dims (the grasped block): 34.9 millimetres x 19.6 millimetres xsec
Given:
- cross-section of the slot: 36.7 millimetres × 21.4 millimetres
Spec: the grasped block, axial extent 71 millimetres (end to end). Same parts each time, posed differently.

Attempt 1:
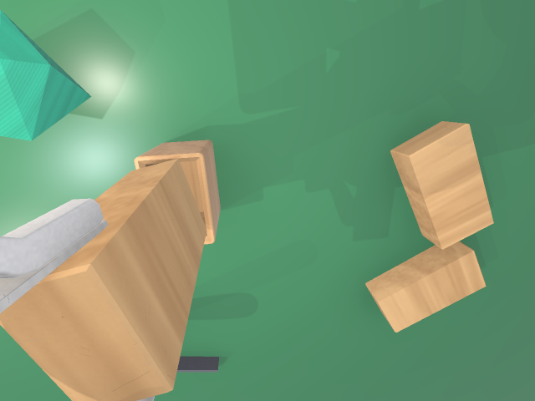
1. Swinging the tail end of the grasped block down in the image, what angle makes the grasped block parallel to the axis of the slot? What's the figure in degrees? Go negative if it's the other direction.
-3
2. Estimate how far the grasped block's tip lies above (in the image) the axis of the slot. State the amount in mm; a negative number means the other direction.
2
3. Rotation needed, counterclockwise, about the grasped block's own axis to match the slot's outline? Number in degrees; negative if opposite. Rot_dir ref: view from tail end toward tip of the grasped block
-11
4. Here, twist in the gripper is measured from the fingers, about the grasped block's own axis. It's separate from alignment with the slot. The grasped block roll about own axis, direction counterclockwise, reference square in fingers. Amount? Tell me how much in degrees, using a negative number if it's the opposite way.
11
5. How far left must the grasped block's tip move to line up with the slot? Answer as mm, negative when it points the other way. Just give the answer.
-1

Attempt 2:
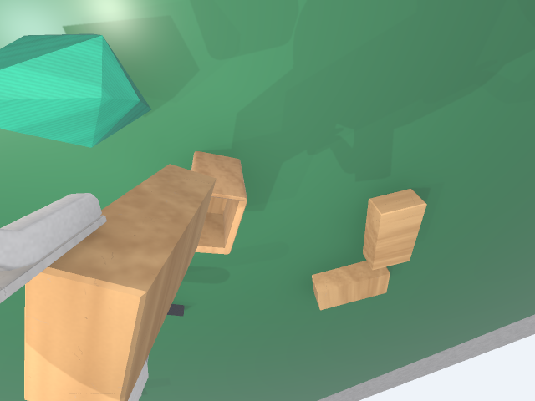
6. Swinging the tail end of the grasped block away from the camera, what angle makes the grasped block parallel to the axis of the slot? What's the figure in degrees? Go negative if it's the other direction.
16
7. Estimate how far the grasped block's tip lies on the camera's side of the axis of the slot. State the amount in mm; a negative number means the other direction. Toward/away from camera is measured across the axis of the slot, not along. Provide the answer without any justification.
24
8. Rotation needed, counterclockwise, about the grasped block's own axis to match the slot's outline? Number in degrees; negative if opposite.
3
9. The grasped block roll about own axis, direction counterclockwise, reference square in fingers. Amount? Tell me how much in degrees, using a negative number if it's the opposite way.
-21
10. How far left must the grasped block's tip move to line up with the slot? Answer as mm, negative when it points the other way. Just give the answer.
-13

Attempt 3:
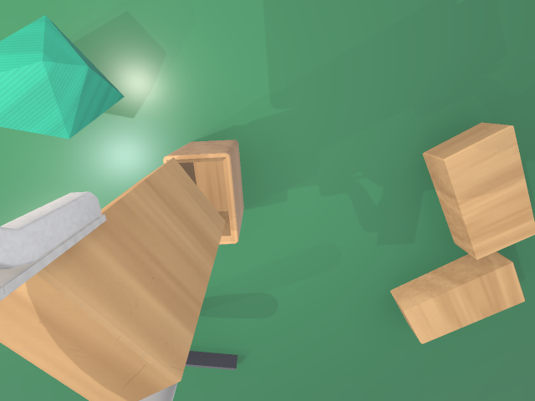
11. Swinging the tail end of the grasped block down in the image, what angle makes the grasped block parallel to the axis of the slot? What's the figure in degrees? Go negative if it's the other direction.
-2
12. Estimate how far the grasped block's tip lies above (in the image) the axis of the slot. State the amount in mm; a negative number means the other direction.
2
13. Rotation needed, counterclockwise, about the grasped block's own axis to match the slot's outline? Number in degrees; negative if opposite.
-30
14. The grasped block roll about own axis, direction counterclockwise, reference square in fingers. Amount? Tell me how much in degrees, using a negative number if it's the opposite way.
30
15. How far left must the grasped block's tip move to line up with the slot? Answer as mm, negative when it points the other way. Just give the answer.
-7

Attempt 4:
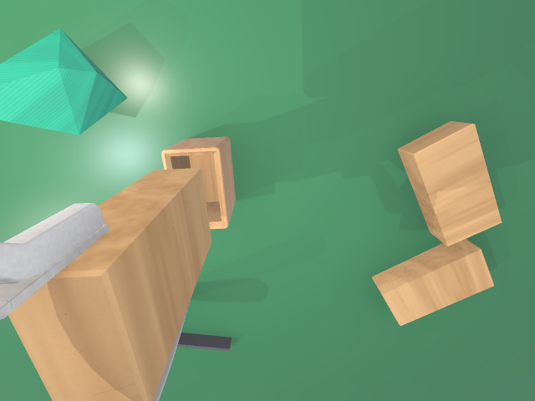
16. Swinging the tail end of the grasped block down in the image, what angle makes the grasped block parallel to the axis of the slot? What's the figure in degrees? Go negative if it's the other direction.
0
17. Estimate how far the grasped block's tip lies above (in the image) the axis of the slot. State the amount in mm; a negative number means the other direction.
0
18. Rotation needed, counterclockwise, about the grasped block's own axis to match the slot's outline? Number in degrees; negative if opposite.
0
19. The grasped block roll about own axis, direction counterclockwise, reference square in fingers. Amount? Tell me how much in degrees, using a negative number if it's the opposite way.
0
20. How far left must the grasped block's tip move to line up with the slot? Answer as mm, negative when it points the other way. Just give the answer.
0
